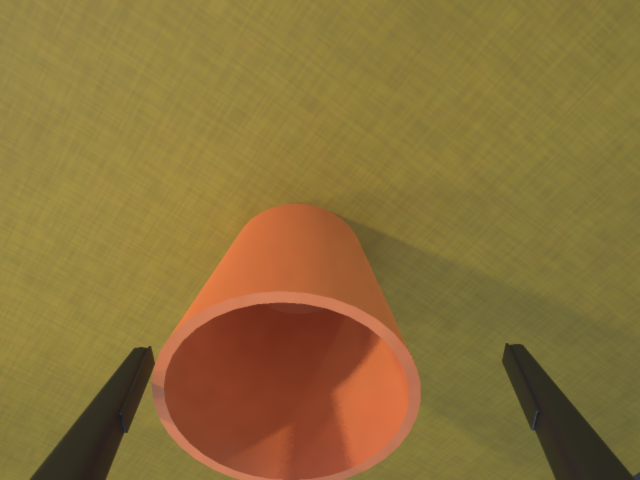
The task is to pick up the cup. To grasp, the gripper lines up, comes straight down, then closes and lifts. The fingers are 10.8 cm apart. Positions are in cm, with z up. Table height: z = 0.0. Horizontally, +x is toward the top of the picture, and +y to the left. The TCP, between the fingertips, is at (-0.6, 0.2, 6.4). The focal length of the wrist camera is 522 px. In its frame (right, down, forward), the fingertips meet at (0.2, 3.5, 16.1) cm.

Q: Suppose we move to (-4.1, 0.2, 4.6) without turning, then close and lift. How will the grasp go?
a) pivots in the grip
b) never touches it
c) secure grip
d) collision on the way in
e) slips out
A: e

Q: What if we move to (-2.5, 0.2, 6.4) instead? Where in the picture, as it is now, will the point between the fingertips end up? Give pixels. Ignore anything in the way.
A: (327, 397)

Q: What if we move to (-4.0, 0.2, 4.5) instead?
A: (326, 389)

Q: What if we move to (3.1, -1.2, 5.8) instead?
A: (380, 238)

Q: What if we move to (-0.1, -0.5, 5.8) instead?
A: (350, 330)
